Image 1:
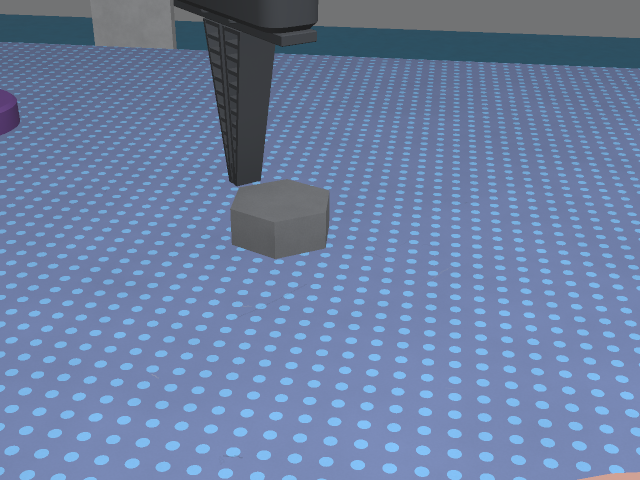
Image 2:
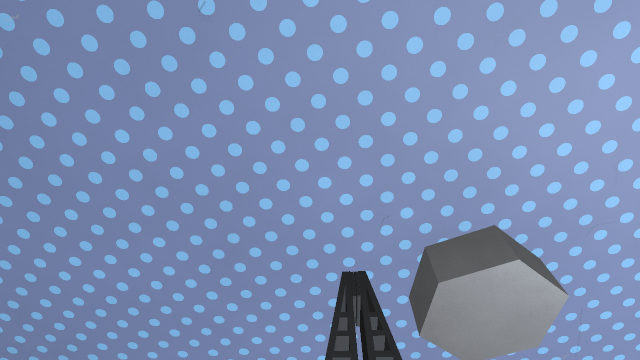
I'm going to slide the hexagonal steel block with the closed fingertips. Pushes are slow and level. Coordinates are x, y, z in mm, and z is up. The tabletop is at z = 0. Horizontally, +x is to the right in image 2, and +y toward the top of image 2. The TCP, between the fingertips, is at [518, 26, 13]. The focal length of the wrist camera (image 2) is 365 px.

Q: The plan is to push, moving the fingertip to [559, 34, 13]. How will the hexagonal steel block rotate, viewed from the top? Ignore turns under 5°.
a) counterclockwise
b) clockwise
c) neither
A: b

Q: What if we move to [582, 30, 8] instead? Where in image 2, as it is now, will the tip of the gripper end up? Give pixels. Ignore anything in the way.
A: [496, 273]
